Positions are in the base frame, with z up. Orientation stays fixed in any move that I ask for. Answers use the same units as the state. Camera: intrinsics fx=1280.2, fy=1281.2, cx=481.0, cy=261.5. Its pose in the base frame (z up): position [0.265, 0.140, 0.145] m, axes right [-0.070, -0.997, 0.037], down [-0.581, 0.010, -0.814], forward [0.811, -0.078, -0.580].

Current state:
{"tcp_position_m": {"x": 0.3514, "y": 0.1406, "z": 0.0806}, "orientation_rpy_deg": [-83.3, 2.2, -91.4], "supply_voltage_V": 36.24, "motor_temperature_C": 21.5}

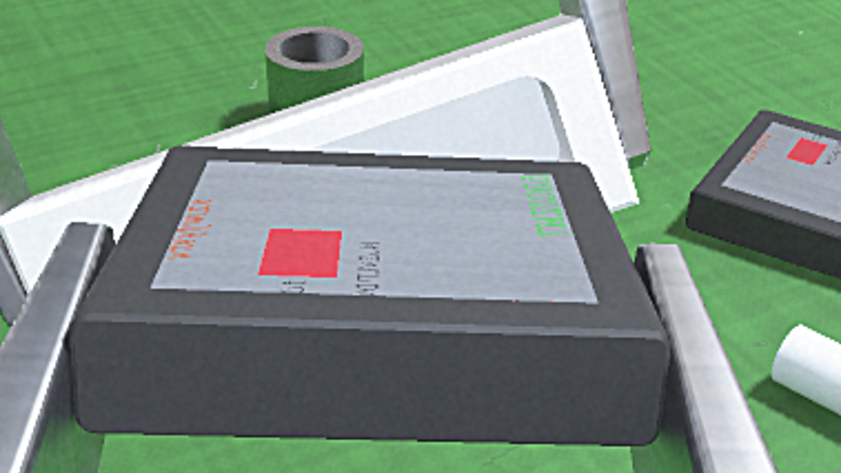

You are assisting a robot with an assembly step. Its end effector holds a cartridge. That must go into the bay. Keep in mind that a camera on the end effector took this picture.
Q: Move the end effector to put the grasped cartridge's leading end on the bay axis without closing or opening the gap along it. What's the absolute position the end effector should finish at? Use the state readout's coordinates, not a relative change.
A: {"x": 0.3510, "y": 0.1428, "z": 0.0797}
